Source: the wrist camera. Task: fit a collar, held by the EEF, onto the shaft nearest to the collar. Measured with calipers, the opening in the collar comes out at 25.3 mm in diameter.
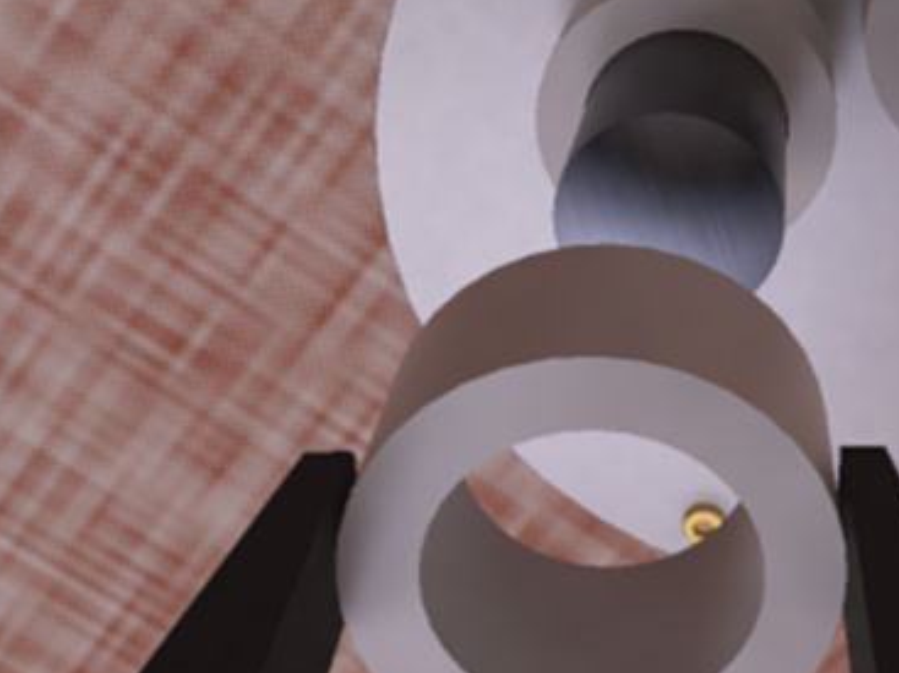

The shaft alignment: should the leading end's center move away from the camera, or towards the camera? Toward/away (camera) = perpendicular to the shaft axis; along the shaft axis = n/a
towards
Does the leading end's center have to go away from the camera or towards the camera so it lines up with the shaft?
towards
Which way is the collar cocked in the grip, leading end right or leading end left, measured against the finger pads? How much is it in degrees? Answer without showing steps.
0°
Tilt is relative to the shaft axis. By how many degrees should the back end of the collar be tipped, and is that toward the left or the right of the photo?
3°, toward the left.
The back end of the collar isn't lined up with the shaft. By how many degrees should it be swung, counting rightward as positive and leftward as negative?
-3°
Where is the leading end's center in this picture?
x=607, y=441
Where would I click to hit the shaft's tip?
x=668, y=221
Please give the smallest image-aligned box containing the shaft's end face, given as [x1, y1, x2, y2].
[552, 113, 784, 323]
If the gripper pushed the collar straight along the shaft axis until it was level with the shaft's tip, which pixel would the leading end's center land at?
x=647, y=247
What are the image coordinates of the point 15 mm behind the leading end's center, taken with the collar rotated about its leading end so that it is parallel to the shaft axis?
x=584, y=555
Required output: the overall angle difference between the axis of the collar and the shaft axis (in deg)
3°
